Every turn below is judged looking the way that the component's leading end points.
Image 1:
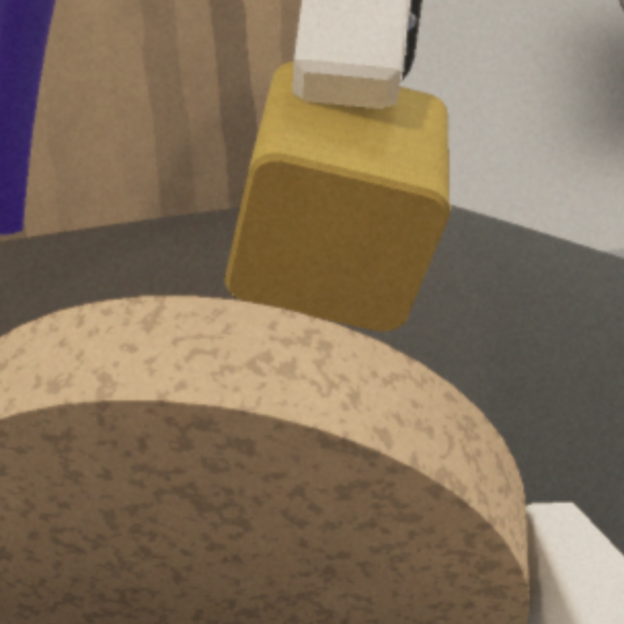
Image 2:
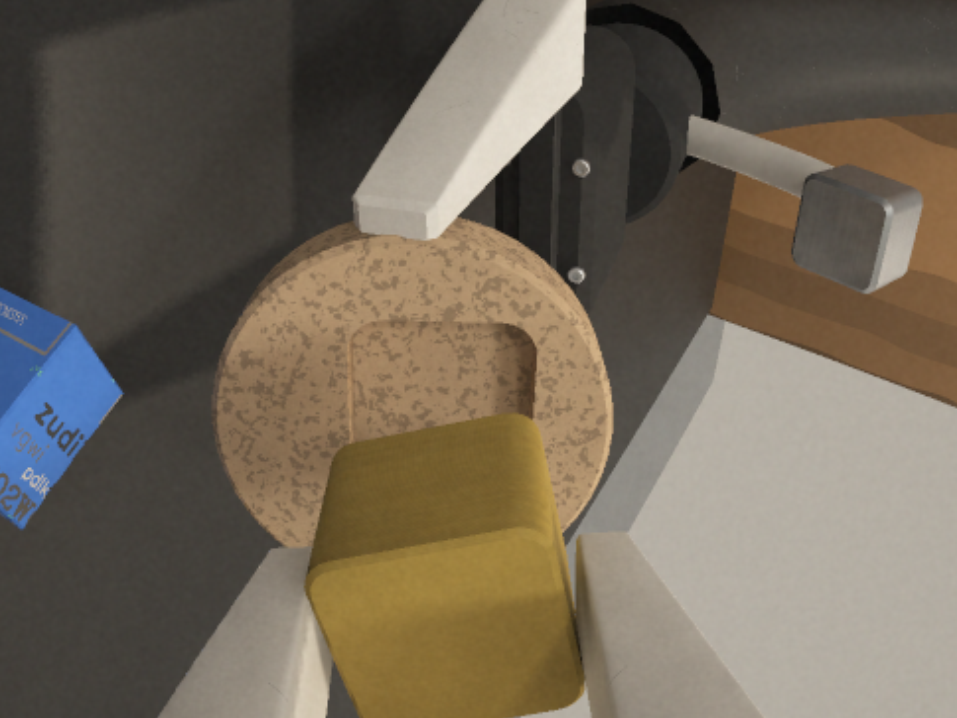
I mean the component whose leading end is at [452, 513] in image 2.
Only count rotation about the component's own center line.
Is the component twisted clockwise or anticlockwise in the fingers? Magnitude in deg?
10° anticlockwise
